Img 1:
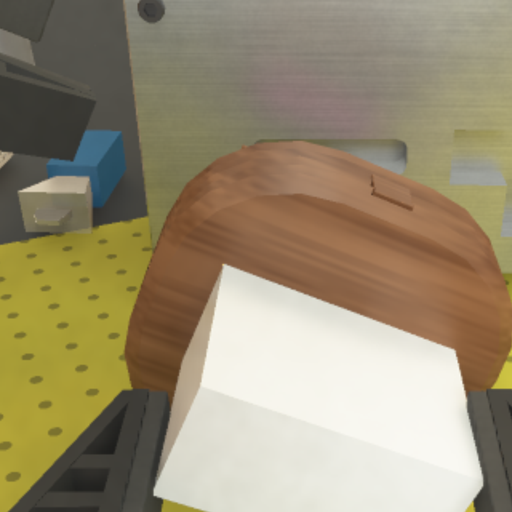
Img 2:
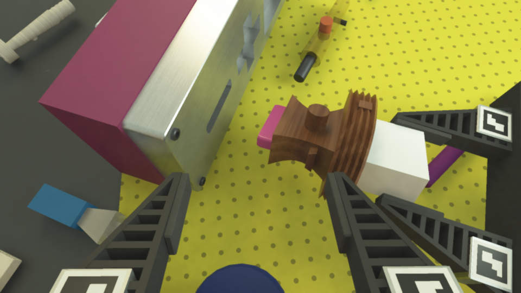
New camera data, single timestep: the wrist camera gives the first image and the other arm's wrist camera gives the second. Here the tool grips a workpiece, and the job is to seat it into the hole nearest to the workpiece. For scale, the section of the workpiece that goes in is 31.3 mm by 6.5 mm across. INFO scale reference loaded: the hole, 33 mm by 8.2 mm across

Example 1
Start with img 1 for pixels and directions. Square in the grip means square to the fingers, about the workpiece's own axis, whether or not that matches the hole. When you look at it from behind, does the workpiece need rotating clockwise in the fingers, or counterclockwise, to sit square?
counterclockwise

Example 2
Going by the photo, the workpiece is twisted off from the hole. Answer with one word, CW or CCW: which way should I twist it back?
CCW

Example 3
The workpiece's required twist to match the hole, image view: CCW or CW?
CCW

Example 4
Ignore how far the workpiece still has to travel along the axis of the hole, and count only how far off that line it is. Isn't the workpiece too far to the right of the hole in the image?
No

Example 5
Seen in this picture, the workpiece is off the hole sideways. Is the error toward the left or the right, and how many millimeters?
Toward the left, 3 mm

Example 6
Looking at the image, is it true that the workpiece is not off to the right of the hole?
Yes
